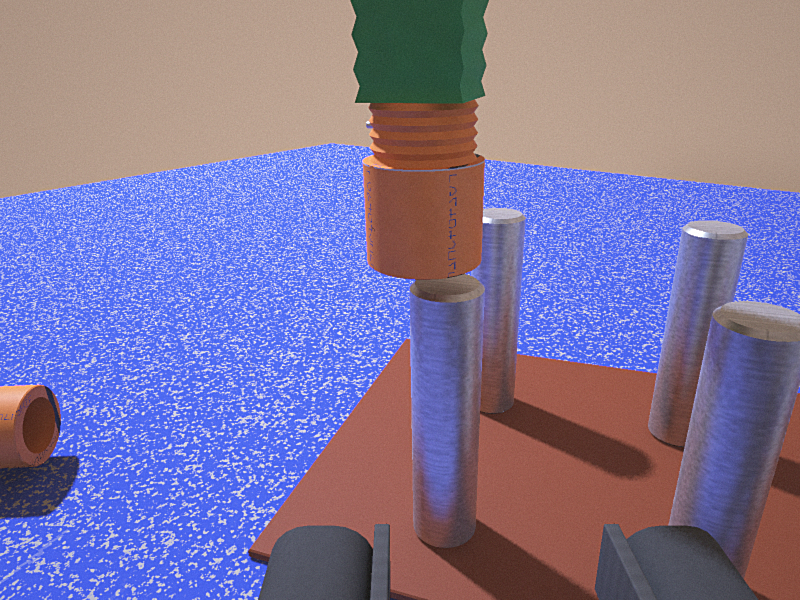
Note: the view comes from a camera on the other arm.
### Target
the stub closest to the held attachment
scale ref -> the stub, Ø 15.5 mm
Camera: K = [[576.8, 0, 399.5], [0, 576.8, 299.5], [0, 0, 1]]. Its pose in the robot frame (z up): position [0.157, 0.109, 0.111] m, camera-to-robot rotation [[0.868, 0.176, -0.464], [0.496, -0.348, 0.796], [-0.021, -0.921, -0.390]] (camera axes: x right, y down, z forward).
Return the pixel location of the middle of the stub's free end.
(447, 282)

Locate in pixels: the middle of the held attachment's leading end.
(424, 260)

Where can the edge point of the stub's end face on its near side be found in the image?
(447, 295)

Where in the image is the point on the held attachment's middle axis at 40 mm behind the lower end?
(422, 45)

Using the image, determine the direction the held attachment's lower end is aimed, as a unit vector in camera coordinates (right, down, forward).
[0.02, 0.92, 0.39]

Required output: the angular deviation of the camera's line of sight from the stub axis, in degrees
69 degrees

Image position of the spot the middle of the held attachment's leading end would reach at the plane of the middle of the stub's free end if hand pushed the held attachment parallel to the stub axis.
(424, 281)

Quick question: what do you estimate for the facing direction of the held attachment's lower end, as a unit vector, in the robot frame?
[0.00, 0.00, -1.00]

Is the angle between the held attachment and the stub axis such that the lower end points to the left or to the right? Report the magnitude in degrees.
0 degrees

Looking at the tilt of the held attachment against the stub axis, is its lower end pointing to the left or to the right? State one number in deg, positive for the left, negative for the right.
0

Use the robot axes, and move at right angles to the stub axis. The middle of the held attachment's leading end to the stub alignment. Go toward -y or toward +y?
+y

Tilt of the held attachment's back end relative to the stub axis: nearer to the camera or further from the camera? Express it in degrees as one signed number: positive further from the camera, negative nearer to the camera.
0

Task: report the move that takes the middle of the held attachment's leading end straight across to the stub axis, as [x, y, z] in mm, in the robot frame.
[4.5, 1.6, 0.0]

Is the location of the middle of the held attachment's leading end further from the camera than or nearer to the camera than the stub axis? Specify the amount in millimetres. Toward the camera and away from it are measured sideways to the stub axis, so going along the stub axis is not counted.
Further, 1 mm

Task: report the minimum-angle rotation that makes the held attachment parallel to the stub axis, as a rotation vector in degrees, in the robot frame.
[0, 0, 0]

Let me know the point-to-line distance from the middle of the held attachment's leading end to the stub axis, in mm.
5 mm
